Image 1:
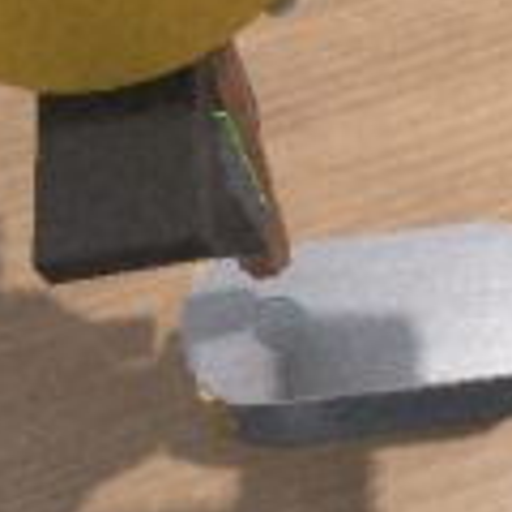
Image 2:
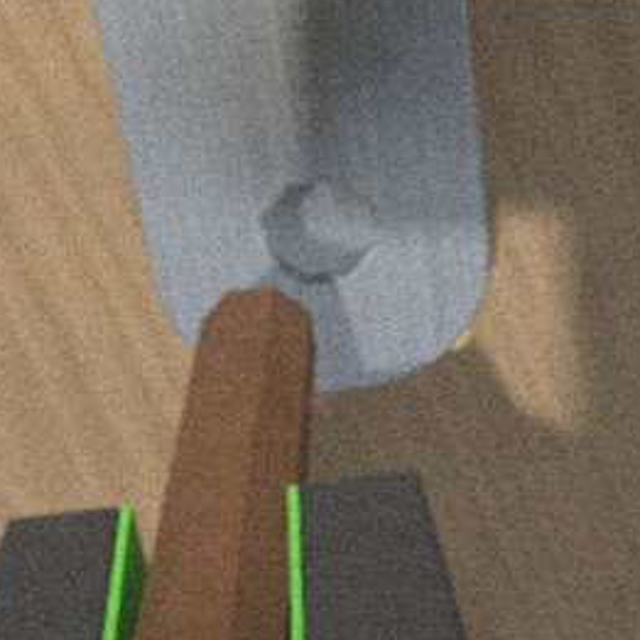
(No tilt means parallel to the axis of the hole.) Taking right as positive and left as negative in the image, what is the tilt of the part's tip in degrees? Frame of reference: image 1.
2°
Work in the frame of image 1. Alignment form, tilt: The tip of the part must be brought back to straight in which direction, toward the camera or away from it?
The tip must be brought back 3° away from the camera.
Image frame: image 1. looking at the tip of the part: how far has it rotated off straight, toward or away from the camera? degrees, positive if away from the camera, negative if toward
-3°
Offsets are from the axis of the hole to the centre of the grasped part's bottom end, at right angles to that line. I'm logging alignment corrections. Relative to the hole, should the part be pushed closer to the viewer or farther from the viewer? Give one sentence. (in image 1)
It should be pushed closer to the viewer.
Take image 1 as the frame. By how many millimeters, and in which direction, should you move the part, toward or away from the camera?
5.8 mm toward the camera
